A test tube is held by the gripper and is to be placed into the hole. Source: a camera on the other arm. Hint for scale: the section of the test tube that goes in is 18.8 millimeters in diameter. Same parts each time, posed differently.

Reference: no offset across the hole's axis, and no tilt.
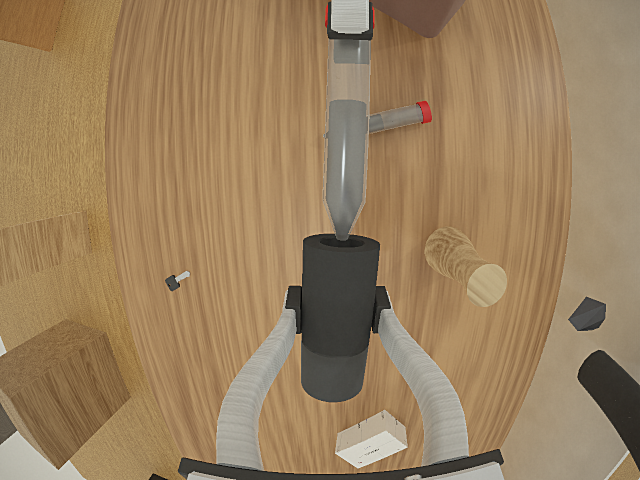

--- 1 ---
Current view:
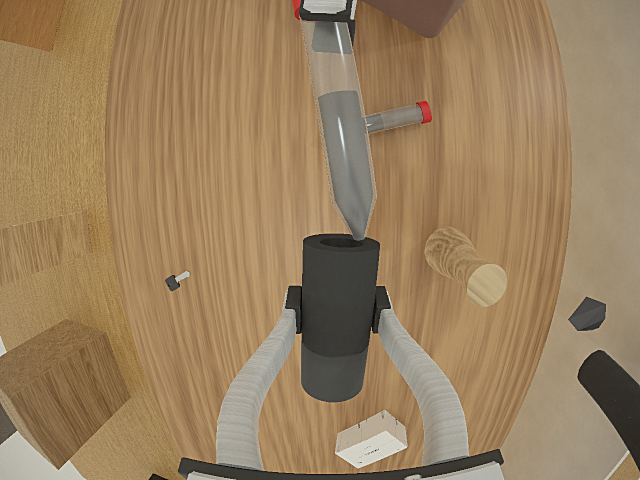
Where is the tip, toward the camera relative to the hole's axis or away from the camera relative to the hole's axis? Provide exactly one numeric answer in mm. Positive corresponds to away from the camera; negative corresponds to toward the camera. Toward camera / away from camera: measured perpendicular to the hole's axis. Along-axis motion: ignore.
-6.1

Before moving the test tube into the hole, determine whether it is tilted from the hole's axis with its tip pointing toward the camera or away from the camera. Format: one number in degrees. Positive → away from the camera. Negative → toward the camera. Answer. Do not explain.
4

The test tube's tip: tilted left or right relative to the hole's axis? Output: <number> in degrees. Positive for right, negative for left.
11

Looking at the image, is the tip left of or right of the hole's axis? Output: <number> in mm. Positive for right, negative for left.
7.7
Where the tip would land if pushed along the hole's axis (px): (359, 246)

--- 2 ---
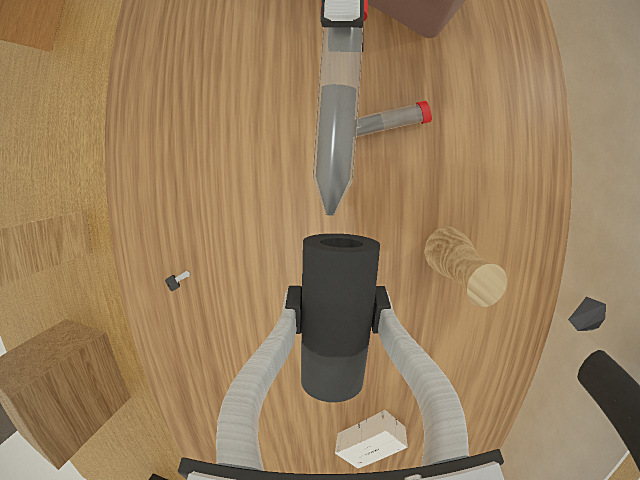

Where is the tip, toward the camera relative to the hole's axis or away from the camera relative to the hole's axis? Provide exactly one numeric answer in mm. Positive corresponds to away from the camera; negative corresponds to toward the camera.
10.3

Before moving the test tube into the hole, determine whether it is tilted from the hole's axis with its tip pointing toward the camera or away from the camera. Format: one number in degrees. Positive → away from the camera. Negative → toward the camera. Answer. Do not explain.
3

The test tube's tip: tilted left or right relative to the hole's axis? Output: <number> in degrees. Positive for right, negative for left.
-2

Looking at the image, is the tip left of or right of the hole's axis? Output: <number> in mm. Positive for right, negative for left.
-6.0
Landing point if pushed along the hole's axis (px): (328, 235)

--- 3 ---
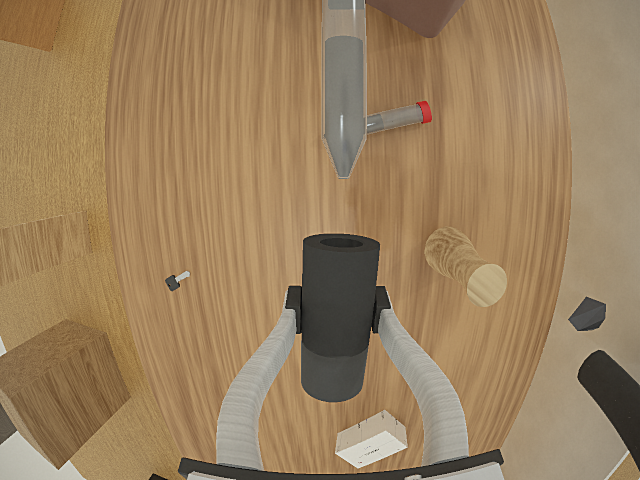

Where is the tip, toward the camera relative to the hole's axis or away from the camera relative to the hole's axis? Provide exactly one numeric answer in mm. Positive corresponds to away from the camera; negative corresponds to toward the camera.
-2.6

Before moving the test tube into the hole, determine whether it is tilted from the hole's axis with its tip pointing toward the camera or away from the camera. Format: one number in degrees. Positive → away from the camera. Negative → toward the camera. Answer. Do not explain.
4

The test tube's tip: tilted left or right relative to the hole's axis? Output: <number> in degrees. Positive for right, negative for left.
2

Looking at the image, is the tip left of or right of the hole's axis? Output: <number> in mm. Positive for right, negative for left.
-0.7
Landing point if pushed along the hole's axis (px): (340, 242)
